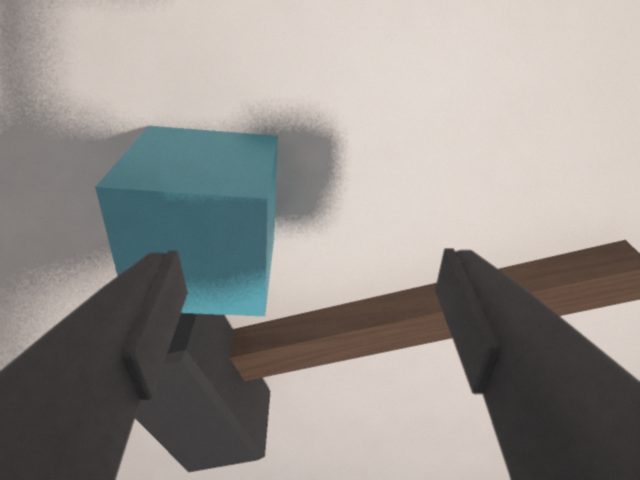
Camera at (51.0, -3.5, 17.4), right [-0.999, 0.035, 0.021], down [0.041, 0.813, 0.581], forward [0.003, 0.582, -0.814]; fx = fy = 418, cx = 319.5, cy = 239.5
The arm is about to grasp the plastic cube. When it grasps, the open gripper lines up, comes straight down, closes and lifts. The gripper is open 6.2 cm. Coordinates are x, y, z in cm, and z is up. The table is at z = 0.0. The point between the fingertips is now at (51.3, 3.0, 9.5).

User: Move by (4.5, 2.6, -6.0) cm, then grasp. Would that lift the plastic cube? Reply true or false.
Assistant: true

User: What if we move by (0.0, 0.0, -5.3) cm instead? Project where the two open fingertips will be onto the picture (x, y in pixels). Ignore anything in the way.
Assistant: (221, 173) and (400, 172)

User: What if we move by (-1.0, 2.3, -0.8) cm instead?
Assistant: (243, 315) and (456, 312)

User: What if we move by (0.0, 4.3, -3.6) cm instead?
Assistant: (233, 297) and (399, 295)

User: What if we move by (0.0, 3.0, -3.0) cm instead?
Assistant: (225, 283) and (405, 281)
